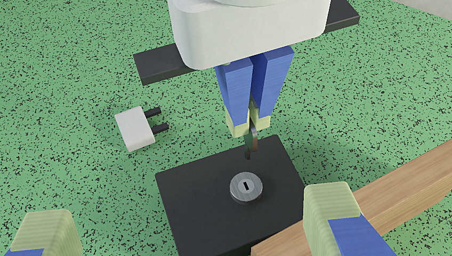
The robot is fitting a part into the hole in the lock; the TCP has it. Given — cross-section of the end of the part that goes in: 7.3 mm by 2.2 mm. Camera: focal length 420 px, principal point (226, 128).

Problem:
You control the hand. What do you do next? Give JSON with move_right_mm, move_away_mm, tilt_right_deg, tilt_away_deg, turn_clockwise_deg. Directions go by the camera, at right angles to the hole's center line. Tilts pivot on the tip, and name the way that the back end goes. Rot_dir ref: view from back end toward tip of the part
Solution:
{"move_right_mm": -0.1, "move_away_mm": -0.1, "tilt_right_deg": 0, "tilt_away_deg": 0, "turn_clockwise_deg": 0}
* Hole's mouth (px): (246, 186)
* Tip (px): (246, 157)
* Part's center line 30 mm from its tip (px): (247, 134)
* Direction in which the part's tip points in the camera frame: [0.02, 0.57, 0.82]
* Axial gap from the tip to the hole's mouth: 44.9 mm
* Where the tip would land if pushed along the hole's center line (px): (246, 185)
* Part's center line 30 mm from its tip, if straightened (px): (247, 134)
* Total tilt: 0 degrees
